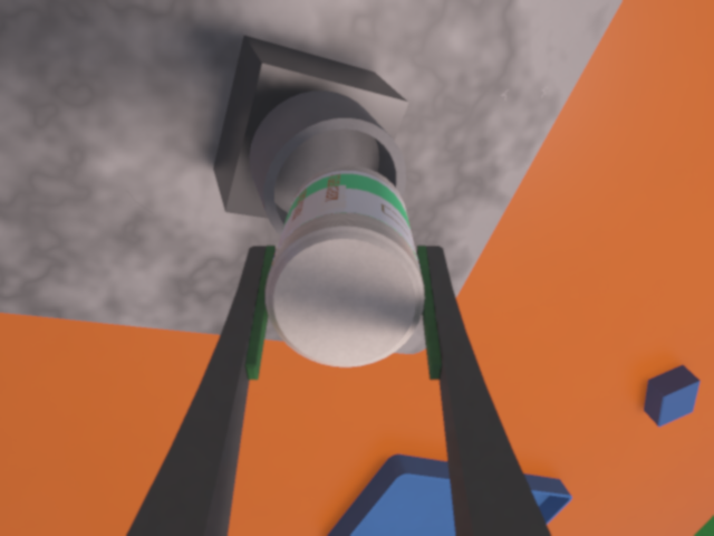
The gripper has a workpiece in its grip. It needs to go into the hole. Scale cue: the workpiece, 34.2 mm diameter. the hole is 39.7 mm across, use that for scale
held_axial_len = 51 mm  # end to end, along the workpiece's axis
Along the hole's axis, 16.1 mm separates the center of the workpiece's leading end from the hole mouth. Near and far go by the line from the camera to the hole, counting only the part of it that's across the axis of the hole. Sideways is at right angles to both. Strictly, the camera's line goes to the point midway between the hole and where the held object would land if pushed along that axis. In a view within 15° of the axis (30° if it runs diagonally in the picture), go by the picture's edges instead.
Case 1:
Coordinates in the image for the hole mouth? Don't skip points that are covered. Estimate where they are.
[337, 190]

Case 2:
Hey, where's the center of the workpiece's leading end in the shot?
[347, 221]

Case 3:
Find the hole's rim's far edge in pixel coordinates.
[363, 233]

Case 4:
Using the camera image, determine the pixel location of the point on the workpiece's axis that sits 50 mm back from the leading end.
[344, 302]

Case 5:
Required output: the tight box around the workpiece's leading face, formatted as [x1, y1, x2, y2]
[296, 170, 399, 267]

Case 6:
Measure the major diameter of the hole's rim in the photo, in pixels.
128 px

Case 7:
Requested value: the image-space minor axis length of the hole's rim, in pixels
109 px

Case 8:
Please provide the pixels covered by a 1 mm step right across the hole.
3.2

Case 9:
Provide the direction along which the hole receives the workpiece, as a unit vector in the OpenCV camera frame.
[-0.31, -0.55, 0.77]

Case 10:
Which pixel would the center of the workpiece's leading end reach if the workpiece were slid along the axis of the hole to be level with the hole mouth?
[332, 195]

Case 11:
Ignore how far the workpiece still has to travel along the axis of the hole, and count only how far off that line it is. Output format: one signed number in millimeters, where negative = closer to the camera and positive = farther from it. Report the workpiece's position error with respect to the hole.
0.8

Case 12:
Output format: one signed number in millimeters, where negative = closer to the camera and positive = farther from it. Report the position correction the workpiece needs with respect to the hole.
-0.8

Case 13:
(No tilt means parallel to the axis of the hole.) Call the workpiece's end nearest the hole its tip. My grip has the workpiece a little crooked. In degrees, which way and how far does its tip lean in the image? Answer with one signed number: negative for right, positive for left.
-11°

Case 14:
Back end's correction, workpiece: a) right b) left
a

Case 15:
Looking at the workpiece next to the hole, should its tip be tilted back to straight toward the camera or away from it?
Its tip should be tilted back toward the camera.

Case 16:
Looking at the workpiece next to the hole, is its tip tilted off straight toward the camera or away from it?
Its tip is tilted off away from the camera.
